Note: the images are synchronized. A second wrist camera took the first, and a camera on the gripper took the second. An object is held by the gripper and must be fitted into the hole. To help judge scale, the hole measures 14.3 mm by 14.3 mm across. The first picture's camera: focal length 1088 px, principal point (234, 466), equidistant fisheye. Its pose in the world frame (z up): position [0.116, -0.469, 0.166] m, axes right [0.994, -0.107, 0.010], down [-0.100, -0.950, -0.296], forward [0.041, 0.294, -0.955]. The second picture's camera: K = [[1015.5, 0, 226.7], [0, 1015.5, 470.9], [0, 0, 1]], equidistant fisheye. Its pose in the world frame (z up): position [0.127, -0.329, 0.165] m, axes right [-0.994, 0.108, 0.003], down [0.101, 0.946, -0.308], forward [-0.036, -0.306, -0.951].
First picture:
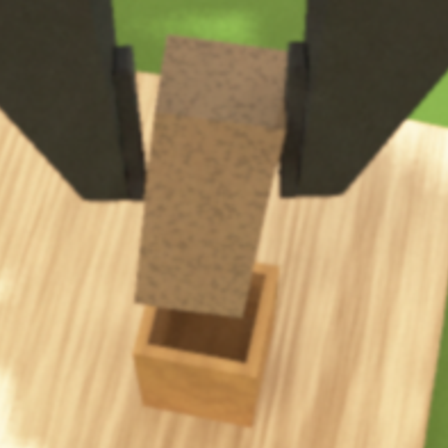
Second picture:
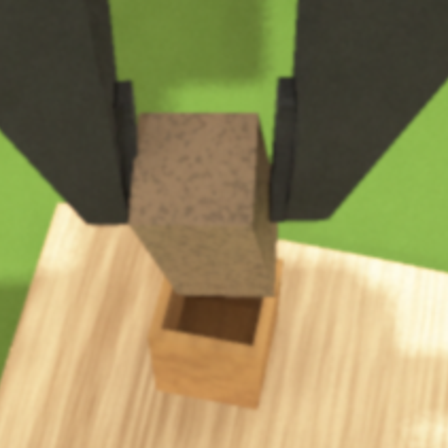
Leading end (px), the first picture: (192, 269)
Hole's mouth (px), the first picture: (207, 308)
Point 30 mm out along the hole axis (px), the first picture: (204, 198)
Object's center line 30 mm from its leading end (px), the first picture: (221, 93)
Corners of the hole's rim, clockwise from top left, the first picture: (169, 256), (266, 274), (246, 363), (146, 344)
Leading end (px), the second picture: (228, 248)
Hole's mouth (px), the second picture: (216, 296)
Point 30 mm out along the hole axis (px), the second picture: (215, 188)
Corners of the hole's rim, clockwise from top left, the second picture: (181, 249), (270, 266), (253, 346), (161, 329)
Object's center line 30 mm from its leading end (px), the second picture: (196, 173)
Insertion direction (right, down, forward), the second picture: [0.00, 0.31, 0.95]
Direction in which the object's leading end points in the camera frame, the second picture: [0.12, 0.08, 0.99]
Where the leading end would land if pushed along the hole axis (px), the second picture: (228, 292)
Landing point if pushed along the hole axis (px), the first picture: (194, 313)
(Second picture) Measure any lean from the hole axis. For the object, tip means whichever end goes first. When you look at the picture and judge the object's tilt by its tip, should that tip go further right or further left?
The tip should go further left.
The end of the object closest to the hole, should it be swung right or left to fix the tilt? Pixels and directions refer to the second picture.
It should be swung left.
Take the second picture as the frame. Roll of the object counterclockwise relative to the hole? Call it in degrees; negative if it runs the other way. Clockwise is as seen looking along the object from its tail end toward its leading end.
8
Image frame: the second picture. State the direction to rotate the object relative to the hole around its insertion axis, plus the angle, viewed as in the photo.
clockwise, 8°
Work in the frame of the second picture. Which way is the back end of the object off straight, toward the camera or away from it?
Toward the camera, by 13°.
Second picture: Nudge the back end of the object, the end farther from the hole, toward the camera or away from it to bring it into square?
Away from it
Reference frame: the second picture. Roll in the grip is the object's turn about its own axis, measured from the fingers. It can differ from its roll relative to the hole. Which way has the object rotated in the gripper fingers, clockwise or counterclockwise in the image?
Clockwise
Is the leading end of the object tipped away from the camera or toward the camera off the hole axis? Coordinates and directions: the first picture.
Toward
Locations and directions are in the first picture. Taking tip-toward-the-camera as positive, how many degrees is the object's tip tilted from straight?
13 degrees
